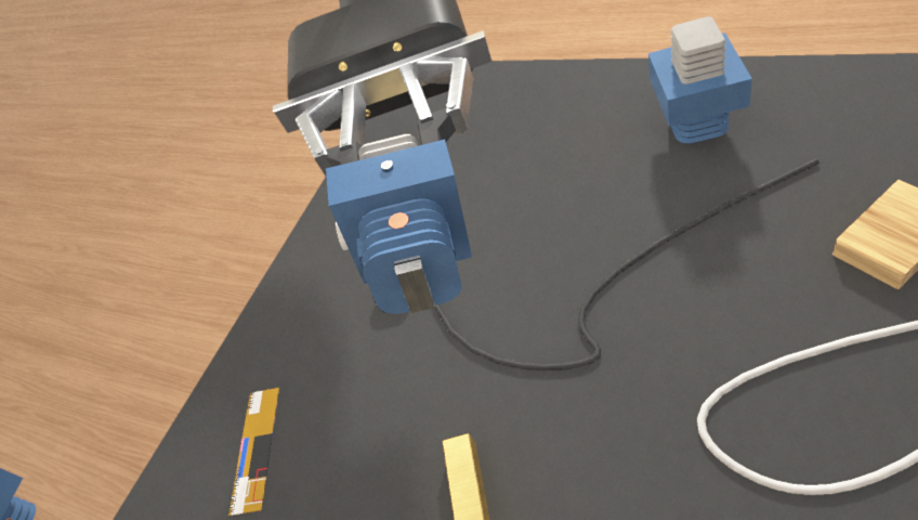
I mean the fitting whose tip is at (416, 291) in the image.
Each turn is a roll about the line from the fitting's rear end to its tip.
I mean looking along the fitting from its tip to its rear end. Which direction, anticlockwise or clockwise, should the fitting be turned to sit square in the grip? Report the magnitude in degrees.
Anticlockwise, 7 deg
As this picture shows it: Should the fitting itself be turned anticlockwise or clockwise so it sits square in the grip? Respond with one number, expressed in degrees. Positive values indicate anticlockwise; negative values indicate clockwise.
7
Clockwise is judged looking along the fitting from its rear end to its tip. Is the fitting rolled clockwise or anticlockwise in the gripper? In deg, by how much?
Anticlockwise, 7 deg
